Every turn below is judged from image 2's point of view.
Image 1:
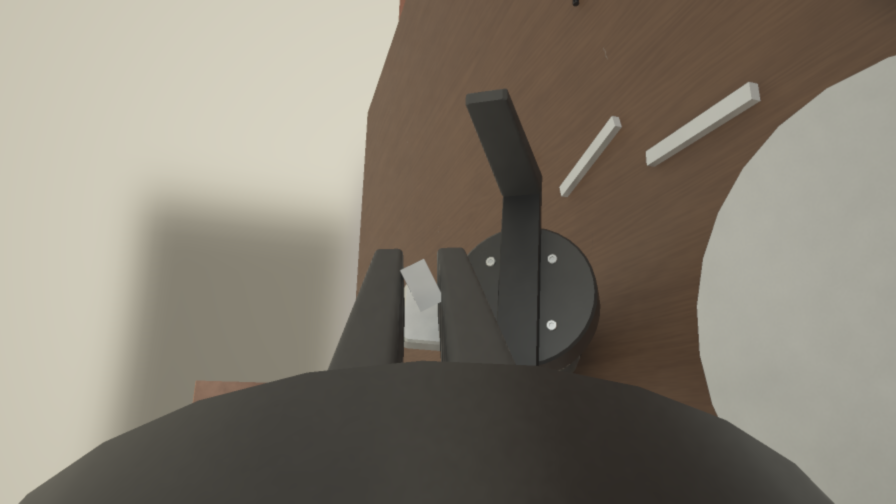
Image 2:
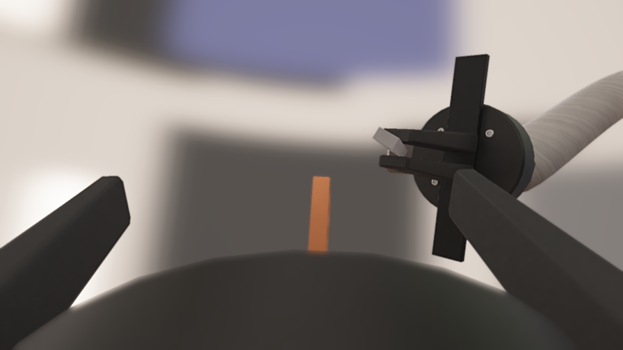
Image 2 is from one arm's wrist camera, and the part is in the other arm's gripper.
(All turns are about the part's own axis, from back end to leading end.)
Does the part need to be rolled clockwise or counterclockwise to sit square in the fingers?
Counterclockwise

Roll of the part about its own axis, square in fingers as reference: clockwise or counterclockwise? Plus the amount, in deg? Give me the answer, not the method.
25° clockwise
